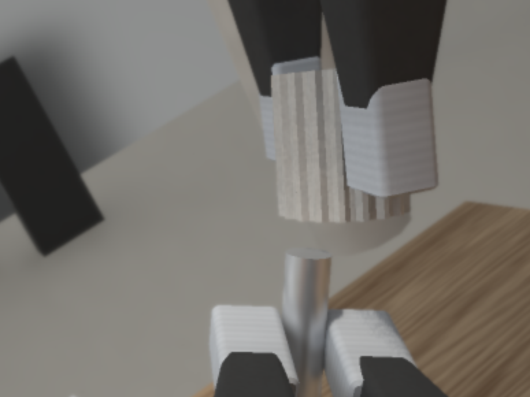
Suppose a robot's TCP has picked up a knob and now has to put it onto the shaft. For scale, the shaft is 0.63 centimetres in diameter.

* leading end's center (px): (343, 211)
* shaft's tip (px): (308, 253)
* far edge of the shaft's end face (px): (309, 247)
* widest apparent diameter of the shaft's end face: 46 px
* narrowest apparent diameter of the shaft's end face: 11 px
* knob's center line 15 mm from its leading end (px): (338, 110)
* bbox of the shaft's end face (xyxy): [285, 247, 331, 259]
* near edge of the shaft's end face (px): (307, 258)
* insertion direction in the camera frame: [-0.03, 0.99, 0.17]
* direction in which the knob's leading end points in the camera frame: [0.08, 0.99, 0.12]
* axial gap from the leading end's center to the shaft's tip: 4.7 mm
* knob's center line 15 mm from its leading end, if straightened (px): (351, 110)
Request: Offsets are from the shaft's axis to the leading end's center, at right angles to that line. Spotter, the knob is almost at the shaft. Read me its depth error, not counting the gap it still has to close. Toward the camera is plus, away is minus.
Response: -9.0 mm
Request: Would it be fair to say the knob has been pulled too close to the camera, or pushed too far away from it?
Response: pushed
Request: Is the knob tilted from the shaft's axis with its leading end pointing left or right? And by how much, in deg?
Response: right, 7 degrees
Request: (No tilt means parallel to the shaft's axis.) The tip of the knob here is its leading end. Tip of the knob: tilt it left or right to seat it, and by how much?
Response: Left by 7°
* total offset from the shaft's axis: 10.0 mm
